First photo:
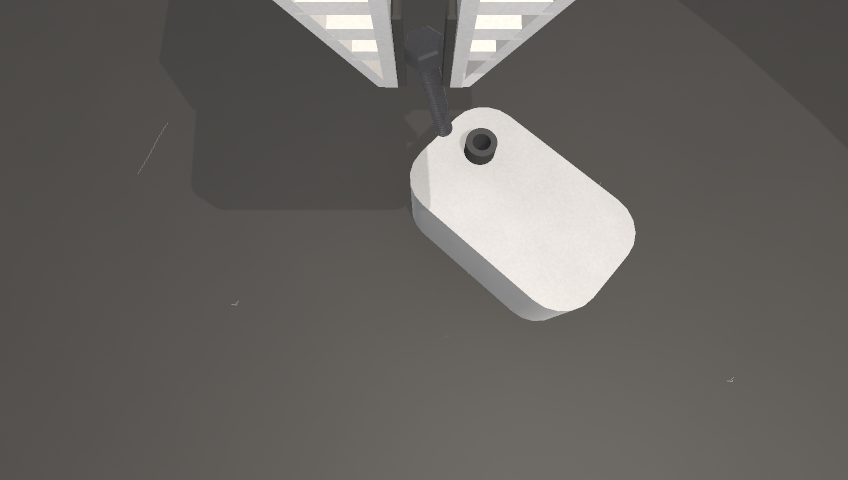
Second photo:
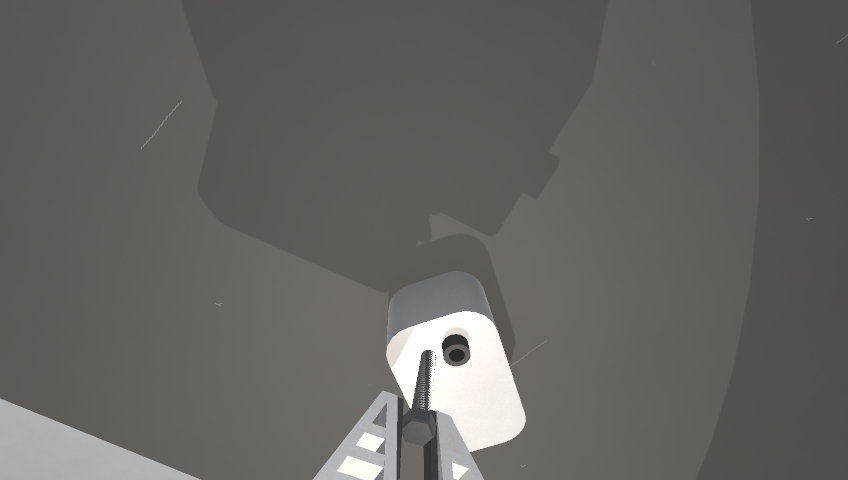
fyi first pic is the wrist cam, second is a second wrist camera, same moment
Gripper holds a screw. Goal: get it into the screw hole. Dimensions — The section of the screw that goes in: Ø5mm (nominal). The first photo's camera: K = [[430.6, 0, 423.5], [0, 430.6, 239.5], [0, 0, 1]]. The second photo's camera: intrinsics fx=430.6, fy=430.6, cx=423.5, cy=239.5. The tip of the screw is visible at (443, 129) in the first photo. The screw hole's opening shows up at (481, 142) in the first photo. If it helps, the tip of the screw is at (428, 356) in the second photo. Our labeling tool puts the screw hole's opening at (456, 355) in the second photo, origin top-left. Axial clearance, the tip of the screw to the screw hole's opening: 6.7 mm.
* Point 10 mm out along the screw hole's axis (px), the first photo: (486, 123)
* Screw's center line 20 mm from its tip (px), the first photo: (432, 83)
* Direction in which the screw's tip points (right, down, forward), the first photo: [0.17, 0.30, 0.94]
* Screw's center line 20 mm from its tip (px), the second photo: (422, 396)
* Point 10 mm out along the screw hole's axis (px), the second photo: (460, 375)
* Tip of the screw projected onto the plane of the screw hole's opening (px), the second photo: (427, 342)
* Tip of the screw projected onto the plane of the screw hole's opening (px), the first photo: (442, 141)
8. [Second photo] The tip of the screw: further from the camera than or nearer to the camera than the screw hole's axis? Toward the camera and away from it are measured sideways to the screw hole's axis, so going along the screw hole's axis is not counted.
Nearer
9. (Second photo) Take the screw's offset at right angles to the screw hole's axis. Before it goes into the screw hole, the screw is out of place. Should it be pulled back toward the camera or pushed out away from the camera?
Pushed out
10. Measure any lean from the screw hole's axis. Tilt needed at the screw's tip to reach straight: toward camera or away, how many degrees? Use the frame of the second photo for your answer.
Toward, 7°
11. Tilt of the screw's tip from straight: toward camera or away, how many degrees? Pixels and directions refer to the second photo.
Away, 7°
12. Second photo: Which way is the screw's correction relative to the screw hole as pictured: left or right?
Right
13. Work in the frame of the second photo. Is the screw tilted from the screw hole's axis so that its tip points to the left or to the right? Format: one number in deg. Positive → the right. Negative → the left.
+7
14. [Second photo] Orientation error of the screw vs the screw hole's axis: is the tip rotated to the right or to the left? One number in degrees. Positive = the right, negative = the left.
+7
